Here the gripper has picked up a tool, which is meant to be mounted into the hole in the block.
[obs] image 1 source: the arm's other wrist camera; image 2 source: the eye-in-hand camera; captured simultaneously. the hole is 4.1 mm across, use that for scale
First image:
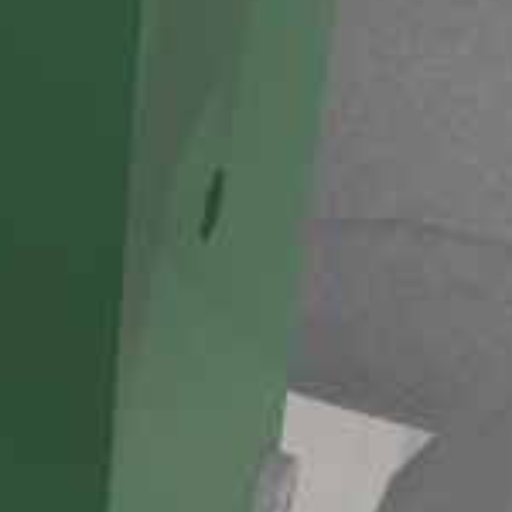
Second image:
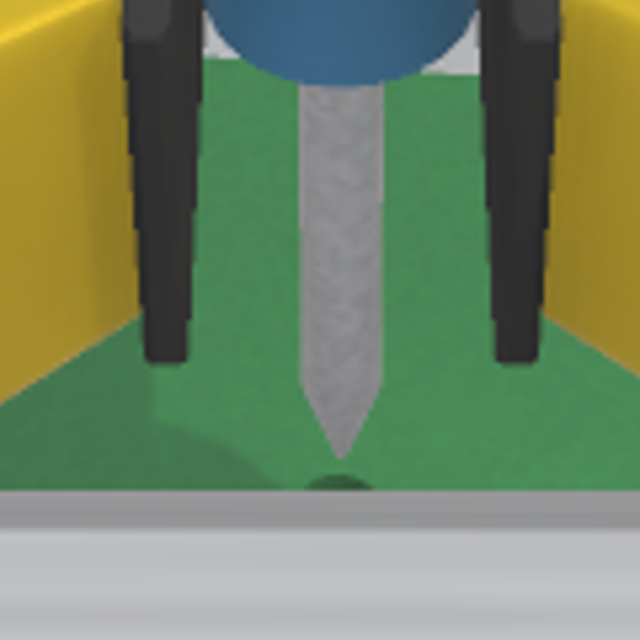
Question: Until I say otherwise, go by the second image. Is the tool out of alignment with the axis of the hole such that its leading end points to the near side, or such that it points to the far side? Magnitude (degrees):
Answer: 0°
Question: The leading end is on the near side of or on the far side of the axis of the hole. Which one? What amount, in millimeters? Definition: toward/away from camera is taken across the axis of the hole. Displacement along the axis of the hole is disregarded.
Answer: 0.0 mm
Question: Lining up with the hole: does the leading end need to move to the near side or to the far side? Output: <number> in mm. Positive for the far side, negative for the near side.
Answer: 0.0
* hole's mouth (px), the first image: [212, 204]
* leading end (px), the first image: [294, 226]
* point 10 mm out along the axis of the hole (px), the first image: [404, 249]
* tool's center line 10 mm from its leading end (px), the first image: [483, 269]
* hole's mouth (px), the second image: [337, 509]
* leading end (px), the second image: [341, 454]
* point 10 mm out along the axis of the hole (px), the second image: [337, 377]
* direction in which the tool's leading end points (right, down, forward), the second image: [0.00, 0.75, 0.66]
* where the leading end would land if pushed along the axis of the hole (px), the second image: [341, 509]
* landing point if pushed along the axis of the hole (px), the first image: [212, 207]
